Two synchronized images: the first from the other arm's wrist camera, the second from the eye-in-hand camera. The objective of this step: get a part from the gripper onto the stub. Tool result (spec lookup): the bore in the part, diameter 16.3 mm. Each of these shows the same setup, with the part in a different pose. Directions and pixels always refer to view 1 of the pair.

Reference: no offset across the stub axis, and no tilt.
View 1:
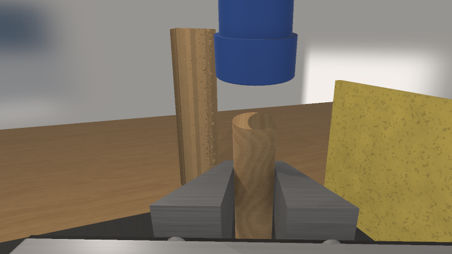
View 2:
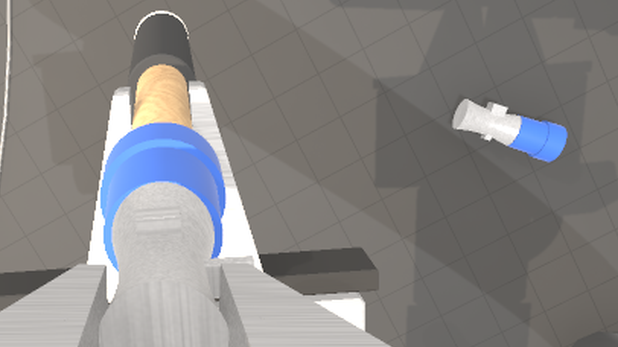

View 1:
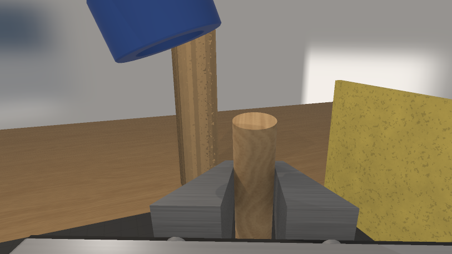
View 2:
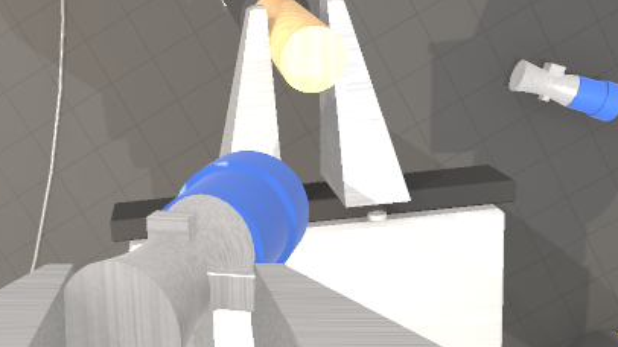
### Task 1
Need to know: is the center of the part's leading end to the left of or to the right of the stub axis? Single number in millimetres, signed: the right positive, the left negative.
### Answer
-21.8

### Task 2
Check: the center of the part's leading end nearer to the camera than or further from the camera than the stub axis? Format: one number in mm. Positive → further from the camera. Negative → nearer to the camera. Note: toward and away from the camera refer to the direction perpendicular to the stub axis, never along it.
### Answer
-21.1

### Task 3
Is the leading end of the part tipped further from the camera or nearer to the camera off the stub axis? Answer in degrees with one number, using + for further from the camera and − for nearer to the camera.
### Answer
-11

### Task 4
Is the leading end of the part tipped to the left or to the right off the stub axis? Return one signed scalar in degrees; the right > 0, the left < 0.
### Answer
19

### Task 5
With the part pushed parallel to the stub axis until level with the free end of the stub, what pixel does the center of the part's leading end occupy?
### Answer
(183, 153)

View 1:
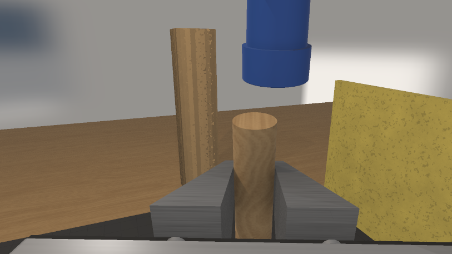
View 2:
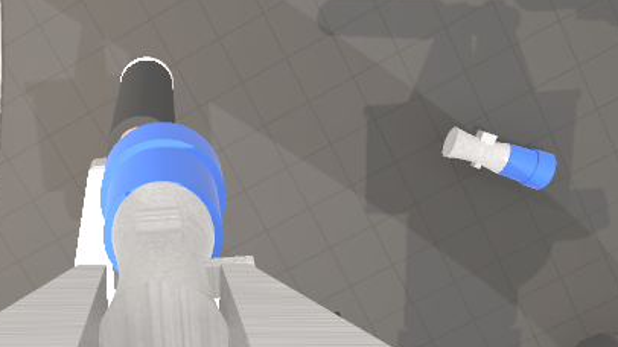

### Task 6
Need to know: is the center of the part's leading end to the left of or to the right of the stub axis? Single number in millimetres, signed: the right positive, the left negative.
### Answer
6.9

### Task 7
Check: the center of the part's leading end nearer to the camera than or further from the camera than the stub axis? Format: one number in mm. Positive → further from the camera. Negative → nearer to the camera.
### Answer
17.3

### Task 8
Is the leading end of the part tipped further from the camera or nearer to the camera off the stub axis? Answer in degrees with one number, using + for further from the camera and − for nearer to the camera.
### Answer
0

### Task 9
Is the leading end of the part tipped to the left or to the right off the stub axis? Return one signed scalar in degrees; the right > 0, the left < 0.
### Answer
0

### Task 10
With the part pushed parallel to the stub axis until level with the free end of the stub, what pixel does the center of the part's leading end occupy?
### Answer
(274, 103)

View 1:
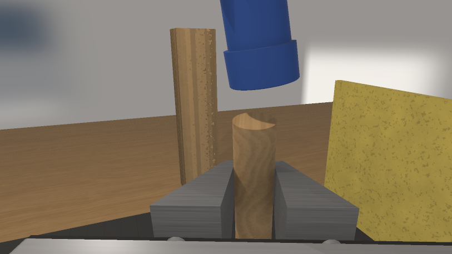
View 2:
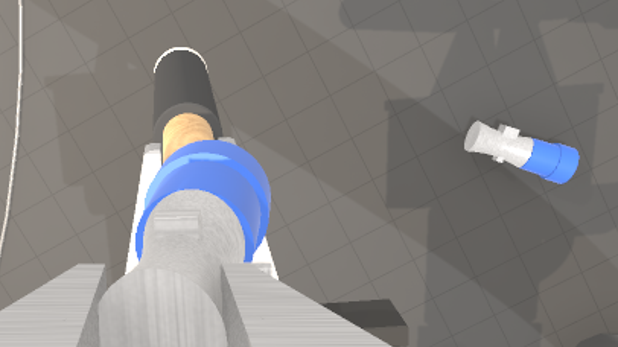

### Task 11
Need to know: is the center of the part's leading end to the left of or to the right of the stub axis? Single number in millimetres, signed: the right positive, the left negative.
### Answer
3.1

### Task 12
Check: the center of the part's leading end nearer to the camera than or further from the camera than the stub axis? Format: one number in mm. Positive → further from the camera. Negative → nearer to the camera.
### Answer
9.6

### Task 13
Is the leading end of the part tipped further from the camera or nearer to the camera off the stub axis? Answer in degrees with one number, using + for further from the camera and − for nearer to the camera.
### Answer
-5

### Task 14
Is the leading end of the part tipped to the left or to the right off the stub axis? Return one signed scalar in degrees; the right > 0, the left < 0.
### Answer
9

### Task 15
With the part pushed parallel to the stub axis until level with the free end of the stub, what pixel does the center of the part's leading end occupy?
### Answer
(263, 110)
